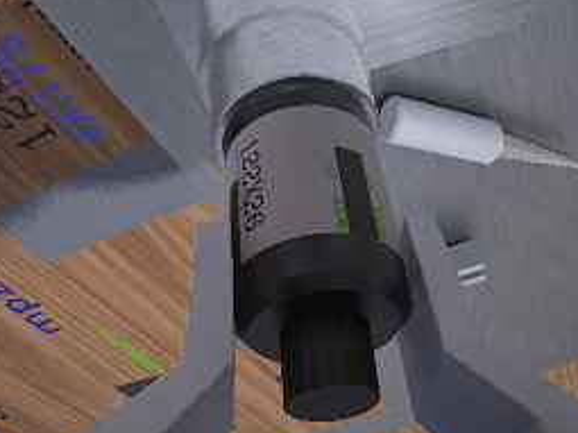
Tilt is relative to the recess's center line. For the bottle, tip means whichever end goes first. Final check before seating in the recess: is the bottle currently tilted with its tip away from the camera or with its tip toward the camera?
It is tilted with its tip 2° toward the camera.
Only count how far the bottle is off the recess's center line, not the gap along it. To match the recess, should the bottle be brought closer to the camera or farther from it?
Farther
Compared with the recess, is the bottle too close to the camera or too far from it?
Too close
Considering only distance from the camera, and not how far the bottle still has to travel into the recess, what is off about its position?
It is too close to the camera
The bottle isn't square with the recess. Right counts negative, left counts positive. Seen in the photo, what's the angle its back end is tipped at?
2°
